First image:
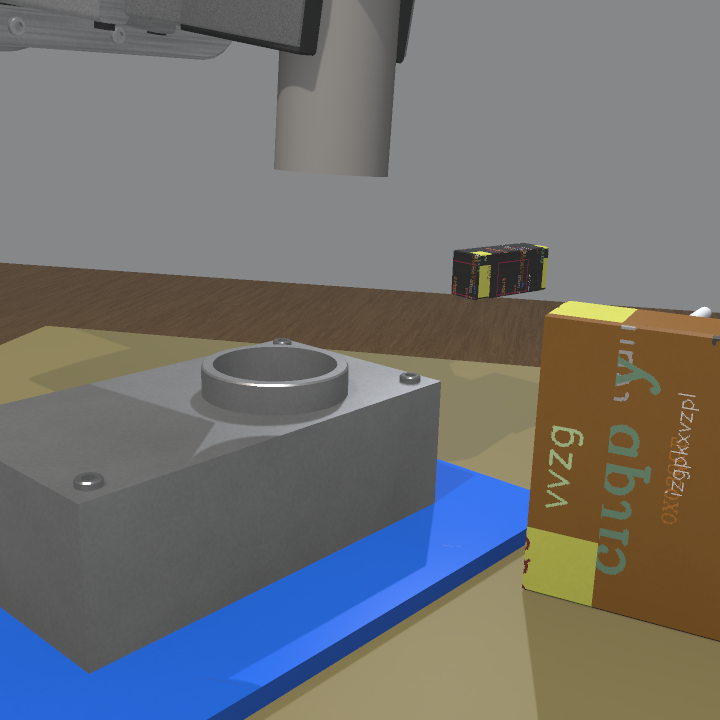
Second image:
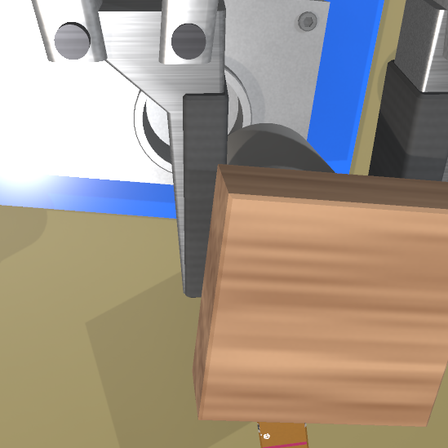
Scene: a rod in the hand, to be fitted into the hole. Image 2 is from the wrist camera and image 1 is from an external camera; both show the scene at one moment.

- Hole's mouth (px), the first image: (275, 363)
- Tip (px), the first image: (330, 172)
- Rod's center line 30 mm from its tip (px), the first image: (338, 36)
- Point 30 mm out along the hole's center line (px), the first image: (275, 234)
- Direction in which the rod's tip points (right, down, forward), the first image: [-0.07, 0.97, 0.22]
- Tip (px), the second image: (262, 180)
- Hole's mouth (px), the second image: (192, 120)
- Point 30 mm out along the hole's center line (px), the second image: (193, 149)
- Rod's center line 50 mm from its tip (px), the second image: (318, 285)
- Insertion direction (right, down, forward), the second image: [-0.01, -0.43, 0.90]
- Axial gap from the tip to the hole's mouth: 43.2 mm
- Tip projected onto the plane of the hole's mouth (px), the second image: (245, 132)
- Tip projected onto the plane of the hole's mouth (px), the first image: (327, 352)
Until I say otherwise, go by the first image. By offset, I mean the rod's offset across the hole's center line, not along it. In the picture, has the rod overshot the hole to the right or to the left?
It has overshot to the right.
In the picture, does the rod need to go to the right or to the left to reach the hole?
It needs to go to the left.
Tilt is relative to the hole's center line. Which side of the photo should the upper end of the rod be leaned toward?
The left.
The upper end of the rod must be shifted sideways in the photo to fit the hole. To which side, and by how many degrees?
Left, 2°
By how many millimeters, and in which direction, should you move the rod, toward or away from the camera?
9.5 mm toward the camera
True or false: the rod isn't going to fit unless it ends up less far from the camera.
True
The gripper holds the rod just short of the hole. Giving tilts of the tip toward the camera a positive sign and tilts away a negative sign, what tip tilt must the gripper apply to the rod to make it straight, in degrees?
-3°
